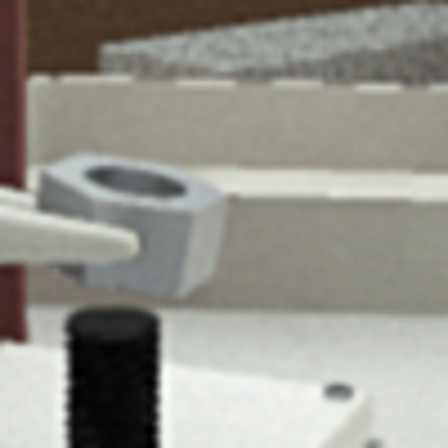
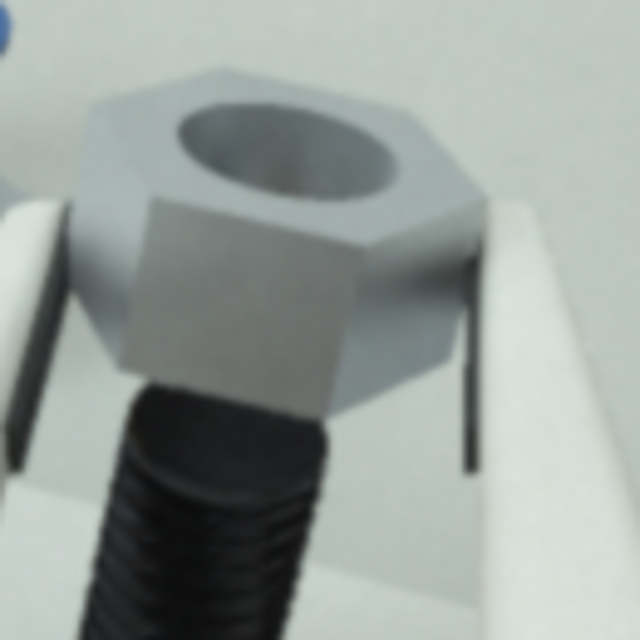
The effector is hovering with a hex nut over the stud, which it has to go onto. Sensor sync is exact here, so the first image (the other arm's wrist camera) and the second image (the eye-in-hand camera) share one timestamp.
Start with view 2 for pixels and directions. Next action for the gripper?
Swing the hex nut's back end 9° nearer to the camera, pivoting on its bottom. Shift the hex nut 0.001 m nearer to the camera. Then guide it straight on.
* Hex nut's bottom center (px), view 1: (121, 265)
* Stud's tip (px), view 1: (112, 319)
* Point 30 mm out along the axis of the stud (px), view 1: (113, 131)
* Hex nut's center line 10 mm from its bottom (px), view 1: (131, 204)
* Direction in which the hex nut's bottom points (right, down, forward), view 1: [-0.19, 0.93, 0.31]
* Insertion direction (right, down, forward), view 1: [-0.03, 0.96, 0.29]
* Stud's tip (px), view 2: (230, 425)
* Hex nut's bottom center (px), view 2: (254, 318)
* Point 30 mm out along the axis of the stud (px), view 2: (309, 85)
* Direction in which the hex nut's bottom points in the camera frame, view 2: [-0.21, 0.95, 0.25]
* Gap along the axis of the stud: 0.009 m
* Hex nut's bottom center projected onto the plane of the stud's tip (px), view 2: (231, 414)
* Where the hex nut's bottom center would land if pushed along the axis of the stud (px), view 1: (121, 320)
